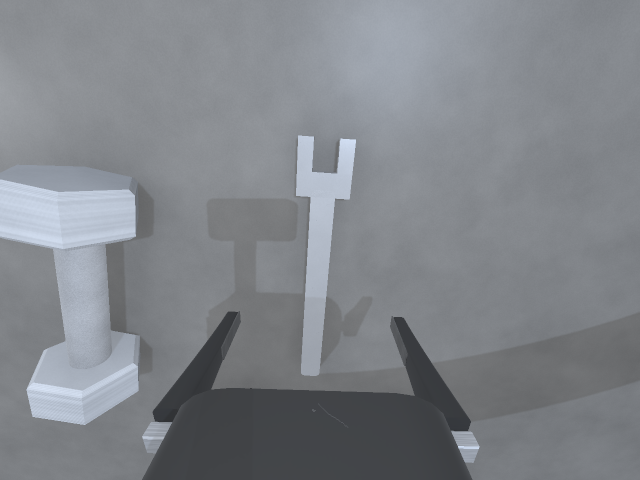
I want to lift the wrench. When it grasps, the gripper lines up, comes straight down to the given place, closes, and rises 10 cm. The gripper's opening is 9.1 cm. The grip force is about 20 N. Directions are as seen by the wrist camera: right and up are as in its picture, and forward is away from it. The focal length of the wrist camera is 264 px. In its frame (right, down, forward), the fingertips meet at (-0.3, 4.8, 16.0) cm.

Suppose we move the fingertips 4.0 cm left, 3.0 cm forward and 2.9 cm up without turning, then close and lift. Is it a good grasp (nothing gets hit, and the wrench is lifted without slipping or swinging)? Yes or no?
No
